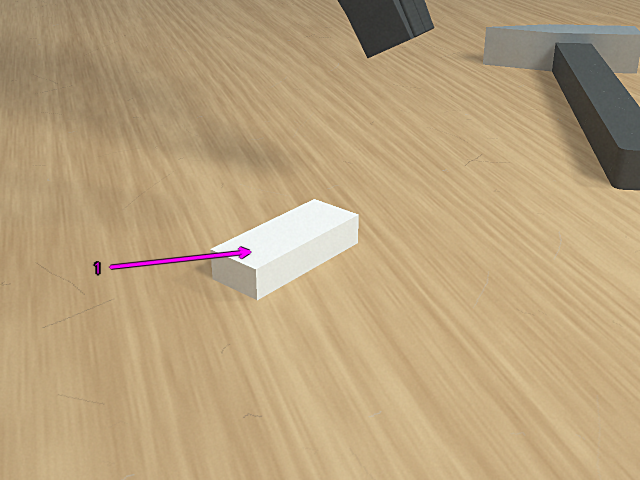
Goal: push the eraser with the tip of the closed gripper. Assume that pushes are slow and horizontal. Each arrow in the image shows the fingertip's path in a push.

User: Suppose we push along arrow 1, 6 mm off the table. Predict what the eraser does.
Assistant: It slides, and turns counterclockwise by about 15° (seen from above).
